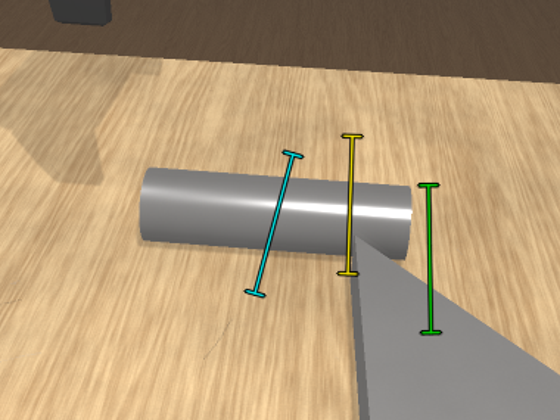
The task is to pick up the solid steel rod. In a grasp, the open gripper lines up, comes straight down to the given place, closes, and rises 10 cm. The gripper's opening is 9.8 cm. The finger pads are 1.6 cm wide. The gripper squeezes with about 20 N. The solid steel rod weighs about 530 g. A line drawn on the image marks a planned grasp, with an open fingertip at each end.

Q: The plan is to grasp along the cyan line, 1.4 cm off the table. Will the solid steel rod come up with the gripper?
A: Yes
